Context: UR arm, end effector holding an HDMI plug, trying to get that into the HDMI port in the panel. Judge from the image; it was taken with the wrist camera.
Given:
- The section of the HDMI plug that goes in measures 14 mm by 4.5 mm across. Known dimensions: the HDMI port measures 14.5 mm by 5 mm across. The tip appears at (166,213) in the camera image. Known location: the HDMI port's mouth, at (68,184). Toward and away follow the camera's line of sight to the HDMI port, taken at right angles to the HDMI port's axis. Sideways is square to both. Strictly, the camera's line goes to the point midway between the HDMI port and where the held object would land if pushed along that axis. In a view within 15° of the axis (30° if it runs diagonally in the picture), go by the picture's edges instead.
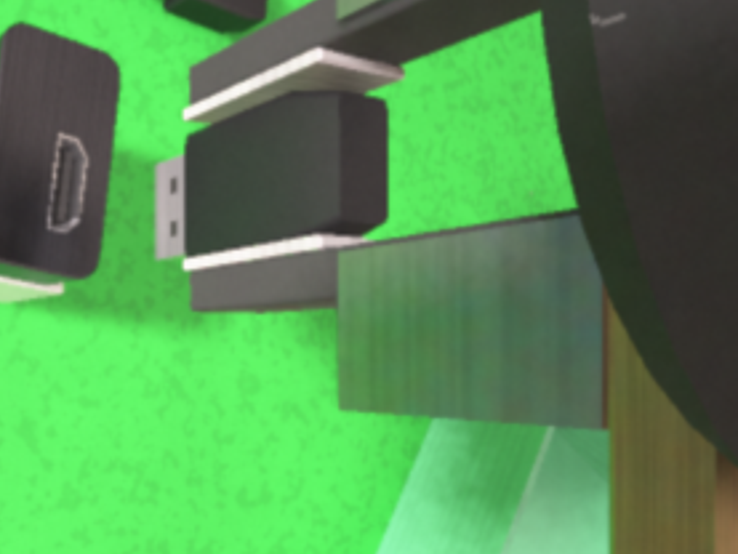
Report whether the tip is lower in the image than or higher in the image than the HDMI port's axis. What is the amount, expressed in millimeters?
lower, 9.0 mm

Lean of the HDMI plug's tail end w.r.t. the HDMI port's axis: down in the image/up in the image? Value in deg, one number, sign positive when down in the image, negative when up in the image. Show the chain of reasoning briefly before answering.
Tip at (166,213)
30 mm back along its center line: (347,163)
If it were straight, that would be at (347,163)
The difference has a component of 0.0 px up in the image
At about 9.07 px/mm, that's 0.0 / 9.07 = 0.0 mm
Its tail end leans asin(0.0 / 30) = 0° that way
Answer: 0

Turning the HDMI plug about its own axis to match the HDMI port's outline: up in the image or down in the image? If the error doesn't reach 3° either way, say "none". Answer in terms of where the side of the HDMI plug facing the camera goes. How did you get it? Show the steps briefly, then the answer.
Across its tip, its midline runs from (166,166) to (166,260)
Matched to the HDMI port, that would run from (171,168) to (161,259)
So it's rolled about 8° down in the image
Answer: up

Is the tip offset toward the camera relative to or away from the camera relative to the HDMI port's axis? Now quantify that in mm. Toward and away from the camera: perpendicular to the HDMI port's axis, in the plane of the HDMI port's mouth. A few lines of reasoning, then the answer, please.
Tip at (166,213), HDMI port at (68,184)
Gap along the axis ≈ 11.5 mm
Pushed straight in, it lands at (119,226)
Its miss has a component of 37.2 px away from the camera
Scale that way ≈ 5.16 px/mm
Offset = 37.2 / 5.16 = 7.2 mm
Answer: away, 7.2 mm
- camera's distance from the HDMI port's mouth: 11.9 cm
